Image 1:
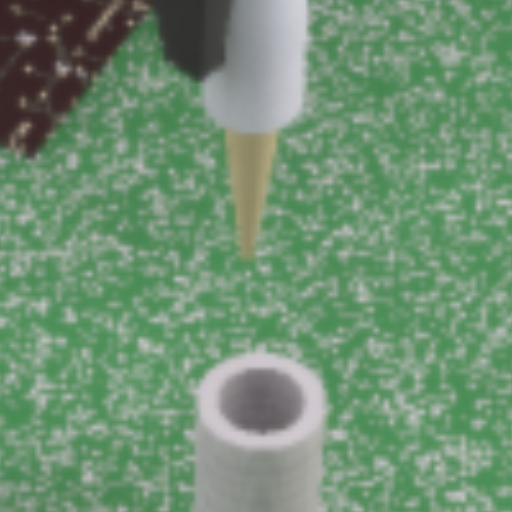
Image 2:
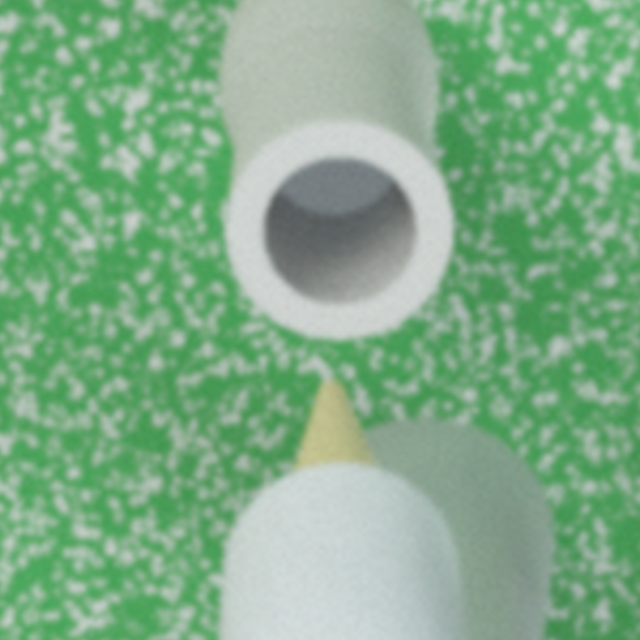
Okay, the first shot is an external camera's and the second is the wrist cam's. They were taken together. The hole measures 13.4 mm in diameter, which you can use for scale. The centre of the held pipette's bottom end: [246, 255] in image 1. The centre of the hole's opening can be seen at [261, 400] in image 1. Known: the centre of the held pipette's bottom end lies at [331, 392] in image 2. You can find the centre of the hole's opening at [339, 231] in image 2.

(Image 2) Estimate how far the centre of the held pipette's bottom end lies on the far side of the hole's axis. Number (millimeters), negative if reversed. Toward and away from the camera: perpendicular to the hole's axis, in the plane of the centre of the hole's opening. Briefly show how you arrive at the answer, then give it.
Image 2: tip at [331, 392], hole at [339, 231]
Image 1: tip at [246, 255], hole at [261, 400]
Let g be the gap along the axis, d the offset away from image 2's camera, and s the offset to the right in image 2
s ≈ -1.4 mm
In image 2 it looks 11.9 mm out along the axis: 0.27 g + 0.96 d + 0.01 s = 11.9
In image 1 it looks 21.0 mm out along the axis: 0.68 g + 0.44 d - 0.59 s = 21.0
Solving: g = 26.5 mm, d = 5.0 mm
So: 5.0
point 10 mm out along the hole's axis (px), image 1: [263, 354]
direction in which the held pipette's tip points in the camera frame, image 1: [-0.04, 0.60, 0.80]
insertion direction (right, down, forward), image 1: [-0.04, 0.60, 0.80]
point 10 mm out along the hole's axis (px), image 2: [342, 264]
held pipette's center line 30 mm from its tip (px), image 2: [340, 563]
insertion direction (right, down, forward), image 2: [-0.04, -0.49, 0.87]
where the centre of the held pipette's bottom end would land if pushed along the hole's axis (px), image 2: [326, 285]
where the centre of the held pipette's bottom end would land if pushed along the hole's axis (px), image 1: [242, 380]
